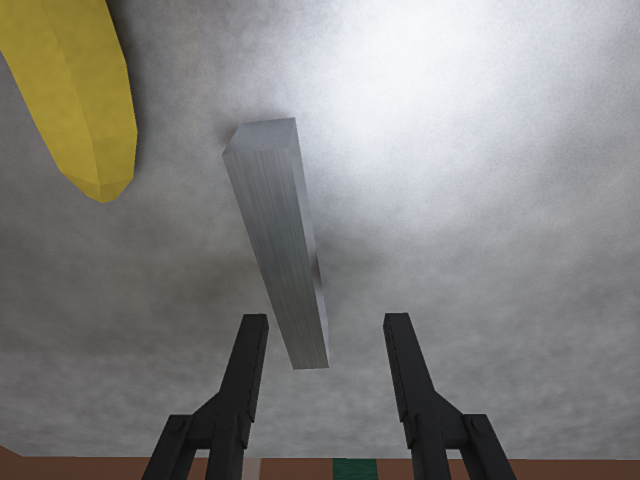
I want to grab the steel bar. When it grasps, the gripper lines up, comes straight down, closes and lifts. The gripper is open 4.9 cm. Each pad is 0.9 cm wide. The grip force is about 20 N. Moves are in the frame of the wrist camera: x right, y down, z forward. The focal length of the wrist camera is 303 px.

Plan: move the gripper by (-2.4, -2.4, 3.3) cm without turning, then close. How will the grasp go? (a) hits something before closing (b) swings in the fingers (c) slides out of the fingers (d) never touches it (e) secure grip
e
